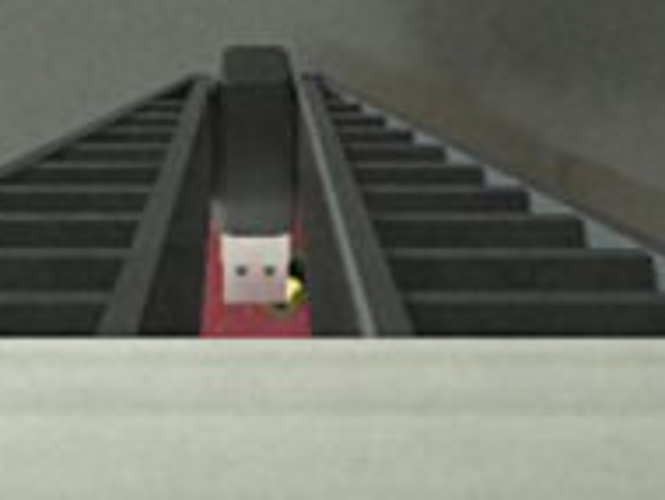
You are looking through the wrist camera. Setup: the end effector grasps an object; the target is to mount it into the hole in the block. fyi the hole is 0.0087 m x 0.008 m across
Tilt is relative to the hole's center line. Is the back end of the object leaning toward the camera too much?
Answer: No
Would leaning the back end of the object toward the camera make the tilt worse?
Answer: No
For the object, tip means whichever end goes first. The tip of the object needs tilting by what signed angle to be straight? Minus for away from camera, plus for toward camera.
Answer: -9°
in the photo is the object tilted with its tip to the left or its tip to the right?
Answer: left
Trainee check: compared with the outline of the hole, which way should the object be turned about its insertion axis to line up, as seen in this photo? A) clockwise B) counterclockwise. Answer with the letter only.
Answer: A
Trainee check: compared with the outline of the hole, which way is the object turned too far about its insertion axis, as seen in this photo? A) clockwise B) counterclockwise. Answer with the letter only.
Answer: B
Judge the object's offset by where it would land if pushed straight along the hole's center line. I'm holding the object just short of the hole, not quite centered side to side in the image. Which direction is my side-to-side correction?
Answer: Rightward.
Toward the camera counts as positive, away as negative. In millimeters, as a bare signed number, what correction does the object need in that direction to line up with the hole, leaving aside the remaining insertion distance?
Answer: -2.7
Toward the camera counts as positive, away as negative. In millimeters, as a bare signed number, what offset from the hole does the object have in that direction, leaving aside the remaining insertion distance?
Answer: 2.7
